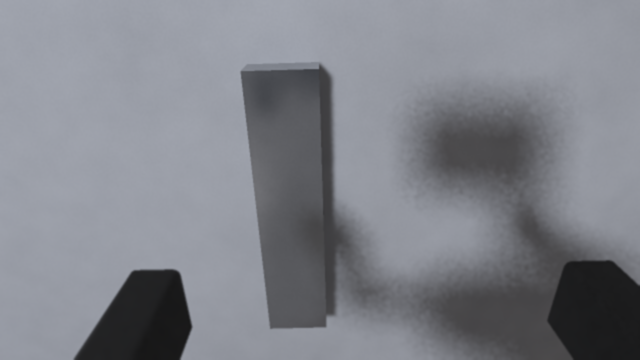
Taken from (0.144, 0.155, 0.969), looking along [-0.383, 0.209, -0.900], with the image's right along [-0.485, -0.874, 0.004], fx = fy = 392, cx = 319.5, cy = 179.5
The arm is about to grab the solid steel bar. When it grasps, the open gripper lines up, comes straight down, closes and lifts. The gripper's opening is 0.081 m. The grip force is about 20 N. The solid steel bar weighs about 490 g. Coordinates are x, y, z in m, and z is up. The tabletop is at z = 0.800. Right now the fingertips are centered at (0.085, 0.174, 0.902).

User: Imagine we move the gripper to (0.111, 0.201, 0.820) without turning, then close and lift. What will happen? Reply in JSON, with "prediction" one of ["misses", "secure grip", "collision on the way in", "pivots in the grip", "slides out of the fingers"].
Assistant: {"prediction": "misses"}

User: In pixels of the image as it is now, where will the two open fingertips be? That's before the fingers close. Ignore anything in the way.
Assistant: (153, 134) and (357, 129)

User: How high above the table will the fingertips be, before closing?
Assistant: 0.020 m

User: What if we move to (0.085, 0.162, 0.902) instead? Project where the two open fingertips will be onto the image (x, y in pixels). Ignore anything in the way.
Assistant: (234, 278) and (612, 270)

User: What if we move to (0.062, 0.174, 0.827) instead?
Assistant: (275, 208) and (470, 204)

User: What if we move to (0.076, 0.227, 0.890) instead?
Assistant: (72, 358) and (354, 353)

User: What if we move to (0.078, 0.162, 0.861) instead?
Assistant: (271, 208) and (527, 202)
